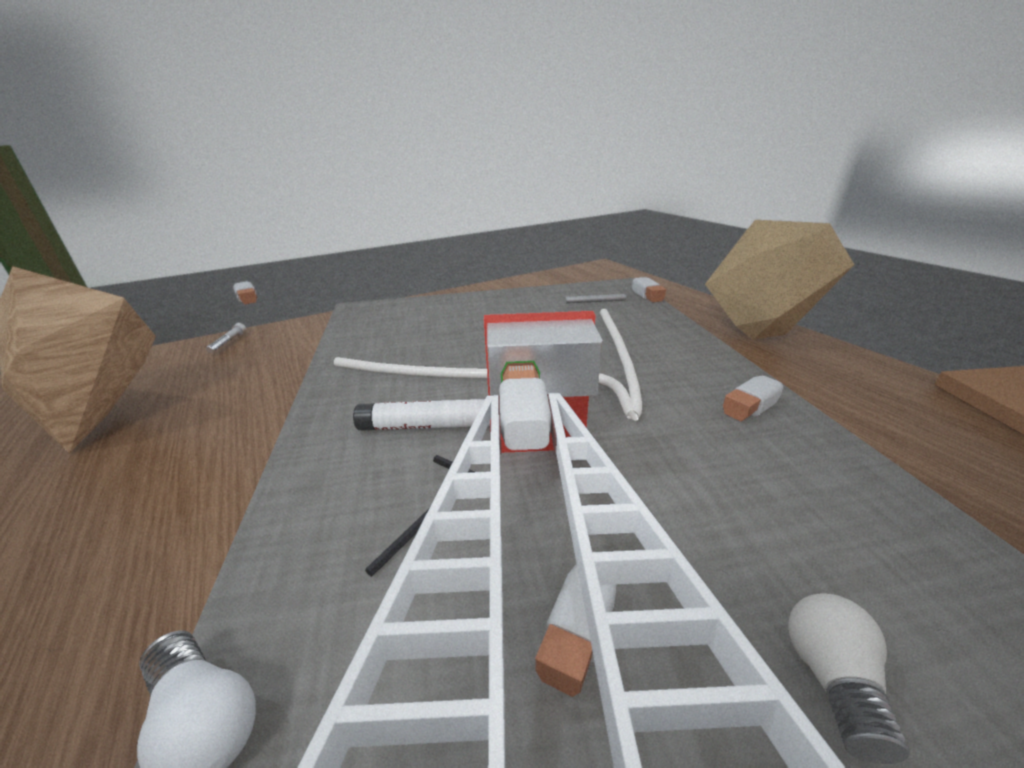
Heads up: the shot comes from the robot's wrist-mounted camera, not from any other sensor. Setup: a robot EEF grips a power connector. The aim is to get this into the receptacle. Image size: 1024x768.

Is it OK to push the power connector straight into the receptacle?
Yes. It's lined up and straight, so slide it straight in.
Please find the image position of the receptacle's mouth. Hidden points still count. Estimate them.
[520, 375]
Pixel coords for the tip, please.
[520, 377]
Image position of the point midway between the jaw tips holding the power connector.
[523, 402]
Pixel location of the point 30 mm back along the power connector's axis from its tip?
[525, 421]
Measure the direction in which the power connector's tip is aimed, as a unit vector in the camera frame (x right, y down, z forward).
[-0.03, -0.53, 0.85]
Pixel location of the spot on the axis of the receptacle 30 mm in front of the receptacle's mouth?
[525, 417]
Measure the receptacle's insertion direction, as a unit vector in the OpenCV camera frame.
[-0.04, -0.52, 0.85]
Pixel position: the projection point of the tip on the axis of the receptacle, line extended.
[520, 378]
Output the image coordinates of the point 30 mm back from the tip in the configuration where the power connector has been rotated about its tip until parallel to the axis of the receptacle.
[525, 420]
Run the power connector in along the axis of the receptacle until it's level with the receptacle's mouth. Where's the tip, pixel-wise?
[520, 375]
